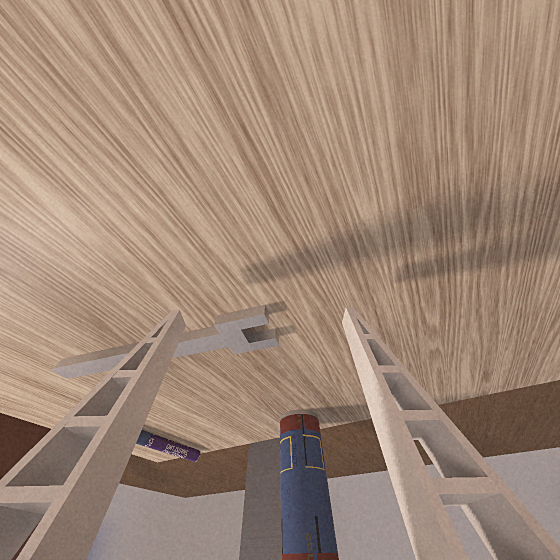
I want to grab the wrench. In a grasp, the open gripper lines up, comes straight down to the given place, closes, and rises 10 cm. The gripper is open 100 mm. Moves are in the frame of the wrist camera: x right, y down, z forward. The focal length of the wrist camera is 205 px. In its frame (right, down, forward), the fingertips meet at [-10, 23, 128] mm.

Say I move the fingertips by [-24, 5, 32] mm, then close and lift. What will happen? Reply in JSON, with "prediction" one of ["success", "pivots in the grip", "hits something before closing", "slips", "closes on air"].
{"prediction": "success"}

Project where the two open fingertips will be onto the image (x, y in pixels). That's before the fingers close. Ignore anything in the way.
[171, 317] and [300, 315]

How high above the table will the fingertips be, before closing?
5 mm

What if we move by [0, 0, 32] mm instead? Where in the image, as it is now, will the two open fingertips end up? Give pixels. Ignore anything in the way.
[202, 310] and [330, 308]

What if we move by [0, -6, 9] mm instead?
[189, 306] and [338, 303]

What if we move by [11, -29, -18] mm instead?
[187, 270] and [374, 267]

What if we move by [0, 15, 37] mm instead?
[204, 328] and [329, 326]

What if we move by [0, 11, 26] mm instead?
[199, 326] and [333, 324]

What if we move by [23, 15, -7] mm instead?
[216, 345] and [385, 342]

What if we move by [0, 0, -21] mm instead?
[163, 325] and [356, 322]
